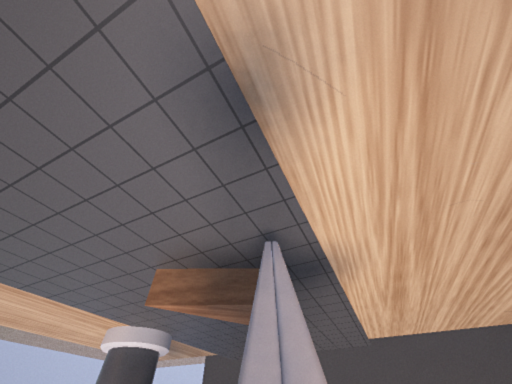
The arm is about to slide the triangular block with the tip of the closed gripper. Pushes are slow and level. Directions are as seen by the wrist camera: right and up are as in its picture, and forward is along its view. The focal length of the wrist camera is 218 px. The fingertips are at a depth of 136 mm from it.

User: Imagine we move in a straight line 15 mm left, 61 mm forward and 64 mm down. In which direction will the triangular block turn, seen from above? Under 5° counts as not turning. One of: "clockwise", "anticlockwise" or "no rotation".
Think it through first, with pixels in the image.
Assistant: The push goes from [271, 243] to [250, 298].
In the image, it goes mostly down.
The center of mass is at [225, 294].
The push's line passes right of the center of mass.
Pushing down, right of the center of mass, turns it clockwise.
Answer: clockwise
